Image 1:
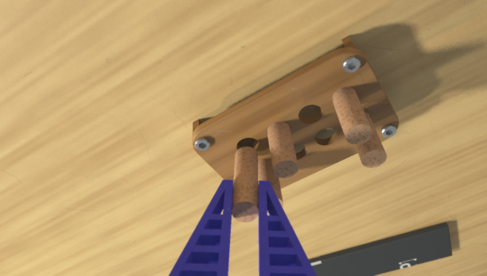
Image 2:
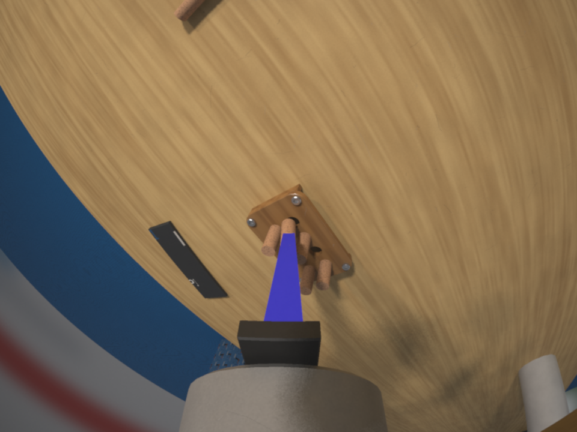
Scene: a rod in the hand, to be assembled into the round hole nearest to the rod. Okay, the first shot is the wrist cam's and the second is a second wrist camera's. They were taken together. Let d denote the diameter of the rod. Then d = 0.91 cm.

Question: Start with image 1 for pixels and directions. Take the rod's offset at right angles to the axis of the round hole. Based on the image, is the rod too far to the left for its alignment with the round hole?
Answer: Yes
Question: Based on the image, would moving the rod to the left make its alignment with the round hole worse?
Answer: Yes
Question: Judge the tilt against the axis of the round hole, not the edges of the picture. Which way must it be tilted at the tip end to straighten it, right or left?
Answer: left
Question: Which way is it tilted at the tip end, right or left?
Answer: right
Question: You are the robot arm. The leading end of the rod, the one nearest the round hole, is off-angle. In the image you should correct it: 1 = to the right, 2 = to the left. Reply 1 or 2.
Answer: 2
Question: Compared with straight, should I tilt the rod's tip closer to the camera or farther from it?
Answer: Closer to the camera.
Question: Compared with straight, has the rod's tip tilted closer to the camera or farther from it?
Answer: Farther from the camera.
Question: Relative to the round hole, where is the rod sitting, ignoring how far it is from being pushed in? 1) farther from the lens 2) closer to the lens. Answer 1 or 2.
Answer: 1
